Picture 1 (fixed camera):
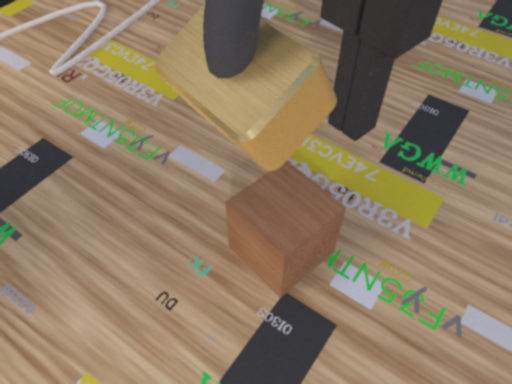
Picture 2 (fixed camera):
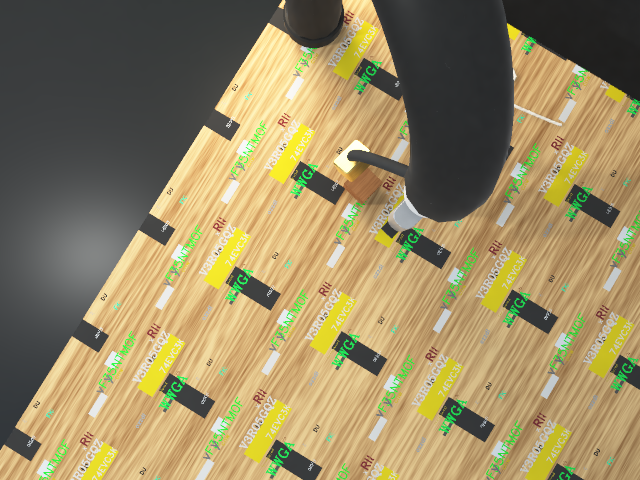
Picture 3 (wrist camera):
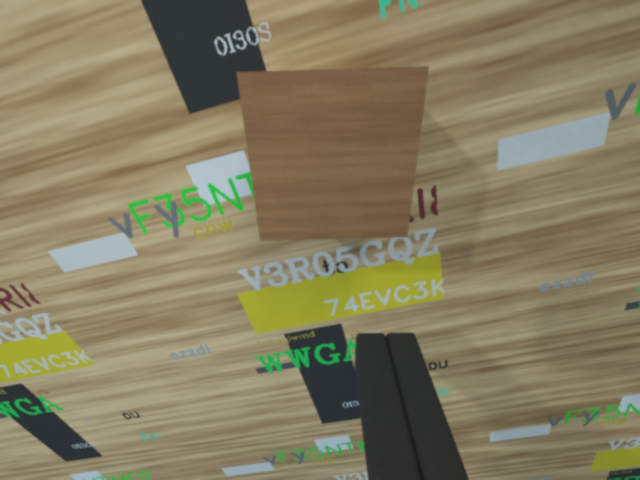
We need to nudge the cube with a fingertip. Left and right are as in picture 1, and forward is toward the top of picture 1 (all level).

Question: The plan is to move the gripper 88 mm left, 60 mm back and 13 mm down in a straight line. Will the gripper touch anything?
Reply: Yes.
